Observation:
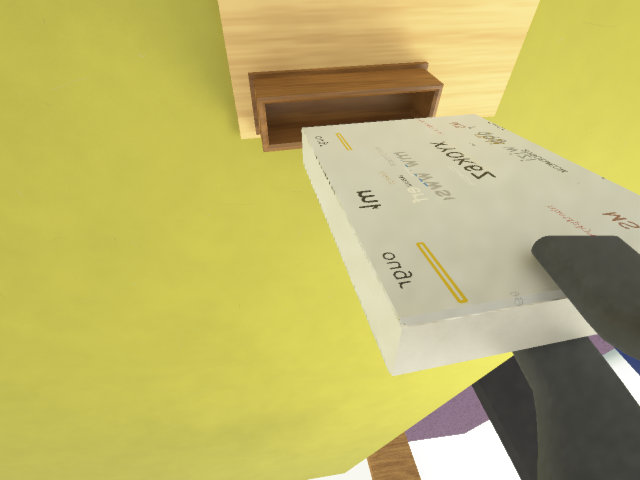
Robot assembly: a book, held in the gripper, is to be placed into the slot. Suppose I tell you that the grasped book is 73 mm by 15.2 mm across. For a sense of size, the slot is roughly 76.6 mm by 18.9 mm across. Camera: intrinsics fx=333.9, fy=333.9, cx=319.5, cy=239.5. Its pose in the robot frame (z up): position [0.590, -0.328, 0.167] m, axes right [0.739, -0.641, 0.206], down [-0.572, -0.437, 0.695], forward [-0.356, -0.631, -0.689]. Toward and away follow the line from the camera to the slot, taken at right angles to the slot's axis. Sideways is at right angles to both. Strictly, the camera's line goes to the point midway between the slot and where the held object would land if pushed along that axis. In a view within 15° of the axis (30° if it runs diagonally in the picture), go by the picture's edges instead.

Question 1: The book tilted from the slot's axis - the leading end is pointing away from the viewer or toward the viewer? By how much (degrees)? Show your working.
Leading end at [388, 138]
50 mm back along its center line: [450, 194]
If it were straight, that would be at [444, 215]
The difference has a component of 12.9 px toward the viewer
At about 2.09 px/mm, that's 12.9 / 2.09 = 6.2 mm
Its back end leans asin(6.2 / 50) = 7° that way, so its leading end points away from the viewer
Answer: Away, 7°

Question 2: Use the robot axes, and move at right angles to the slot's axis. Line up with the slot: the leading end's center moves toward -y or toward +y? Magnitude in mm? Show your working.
Move to the right ≈ -8.2 mm, along [1.00, -0.09, 0.00]
Move away from the viewer ≈ -6.3 mm, along [-0.09, -1.00, 0.00]
y: -8.2 × -0.09 + -6.3 × -1.0 = 7.0 mm
Answer: +y, 7.0 mm

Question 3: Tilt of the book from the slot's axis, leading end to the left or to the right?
Left

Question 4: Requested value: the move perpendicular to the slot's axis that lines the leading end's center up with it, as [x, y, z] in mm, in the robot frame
[-7.6, 7.0, 0.0]

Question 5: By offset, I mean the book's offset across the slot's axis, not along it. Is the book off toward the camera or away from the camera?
away from the camera

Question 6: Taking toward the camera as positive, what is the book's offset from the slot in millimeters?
-6.3 mm

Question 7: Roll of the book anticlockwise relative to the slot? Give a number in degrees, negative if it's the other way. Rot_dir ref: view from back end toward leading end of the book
0

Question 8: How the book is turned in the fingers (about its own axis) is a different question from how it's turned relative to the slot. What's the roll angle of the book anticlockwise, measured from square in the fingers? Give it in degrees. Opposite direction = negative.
+1

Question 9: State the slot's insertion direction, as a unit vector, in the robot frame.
[0.00, 0.00, -1.00]

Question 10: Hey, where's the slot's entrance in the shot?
[352, 119]

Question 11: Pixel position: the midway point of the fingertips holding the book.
[547, 278]

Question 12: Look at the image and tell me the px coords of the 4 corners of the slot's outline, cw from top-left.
[265, 104], [436, 91], [426, 131], [269, 146]

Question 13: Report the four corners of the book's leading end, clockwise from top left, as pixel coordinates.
[302, 129], [471, 115], [463, 146], [304, 161]

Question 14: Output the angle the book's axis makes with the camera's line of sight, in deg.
30°

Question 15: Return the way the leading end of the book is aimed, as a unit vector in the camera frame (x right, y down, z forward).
[-0.20, -0.58, 0.79]

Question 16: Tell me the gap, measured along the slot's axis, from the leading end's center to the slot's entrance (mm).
19.2 mm

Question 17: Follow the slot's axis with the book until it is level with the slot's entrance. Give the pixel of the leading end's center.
[374, 117]
